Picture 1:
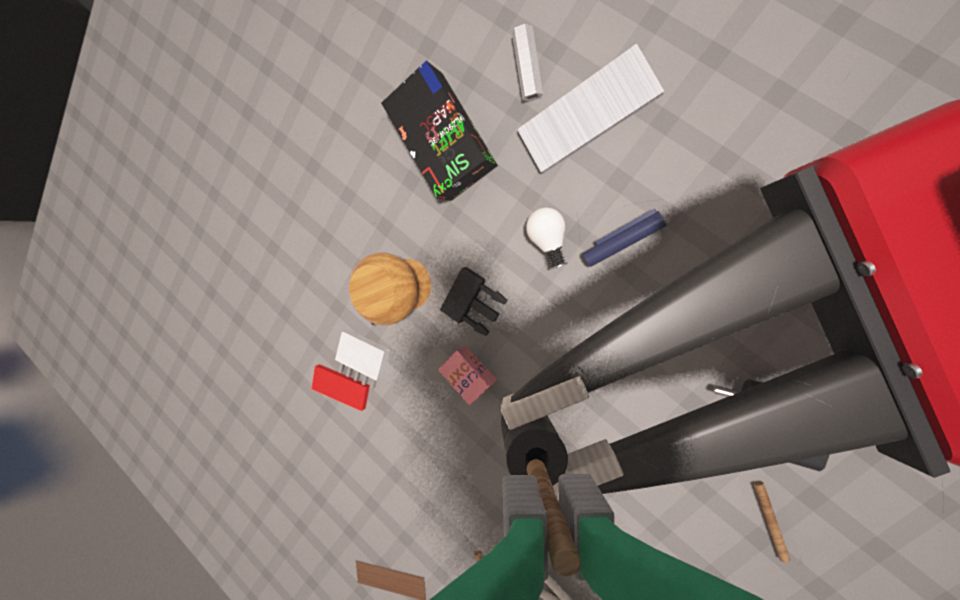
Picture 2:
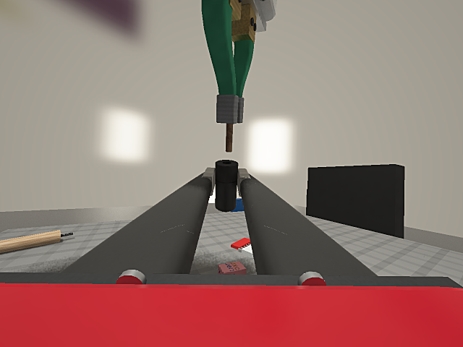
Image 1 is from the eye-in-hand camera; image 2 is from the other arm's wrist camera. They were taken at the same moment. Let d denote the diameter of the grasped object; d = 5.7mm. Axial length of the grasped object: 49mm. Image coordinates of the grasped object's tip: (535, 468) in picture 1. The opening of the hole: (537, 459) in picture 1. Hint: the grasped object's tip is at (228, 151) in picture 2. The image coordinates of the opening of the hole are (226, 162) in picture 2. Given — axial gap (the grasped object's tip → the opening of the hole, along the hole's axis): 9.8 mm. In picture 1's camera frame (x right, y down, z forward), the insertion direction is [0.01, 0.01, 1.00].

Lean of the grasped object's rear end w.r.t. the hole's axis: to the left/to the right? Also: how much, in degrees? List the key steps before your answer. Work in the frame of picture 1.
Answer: Tip at (535, 468)
30 mm back along its center line: (551, 516)
If it were straight, that would be at (551, 516)
The difference has a component of 0.0 px to the left
At about 4.17 px/mm, that's 0.0 / 4.17 = 0.0 mm
Its rear end leans asin(0.0 / 30) = 0° that way
Answer: 0 deg
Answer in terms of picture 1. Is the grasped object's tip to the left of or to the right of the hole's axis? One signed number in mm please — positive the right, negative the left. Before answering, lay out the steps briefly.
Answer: Tip at (535, 468), hole at (537, 459)
Gap along the axis ≈ 9.8 mm
Pushed straight in, it lands at (532, 457)
Its miss has a component of 4.1 px to the left
Scale that way ≈ 3.02 px/mm
Offset = 4.1 / 3.02 = 1.4 mm
Answer: -1.4
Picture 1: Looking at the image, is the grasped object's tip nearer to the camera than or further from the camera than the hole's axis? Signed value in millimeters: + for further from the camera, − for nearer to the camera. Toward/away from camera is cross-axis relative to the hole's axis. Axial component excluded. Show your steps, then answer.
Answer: Picture 1: tip at (535, 468), hole at (537, 459)
Picture 2: tip at (228, 151), hole at (226, 162)
Let g be the gap along the axis, d the offset away from picture 1's camera, and s the offset to the right in picture 1
s ≈ -1.3 mm
In picture 1 it looks 2.2 mm out along the axis: 0.36 g + 0.93 d + 0.01 s = 2.2
In picture 2 it looks 9.7 mm out along the axis: 0.96 g + 0.03 d - 0.29 s = 9.7
Solving: g = 9.8 mm, d = -1.4 mm
Answer: -1.4
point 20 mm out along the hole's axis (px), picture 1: (546, 484)
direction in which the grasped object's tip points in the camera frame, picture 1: [0.01, 0.01, 1.00]
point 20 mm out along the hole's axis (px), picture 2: (227, 140)
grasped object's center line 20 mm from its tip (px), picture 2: (229, 127)
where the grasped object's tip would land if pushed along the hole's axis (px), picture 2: (228, 162)
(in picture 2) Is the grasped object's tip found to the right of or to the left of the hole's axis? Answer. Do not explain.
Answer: right
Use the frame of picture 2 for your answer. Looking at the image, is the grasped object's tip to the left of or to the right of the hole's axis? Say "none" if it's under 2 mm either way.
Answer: none
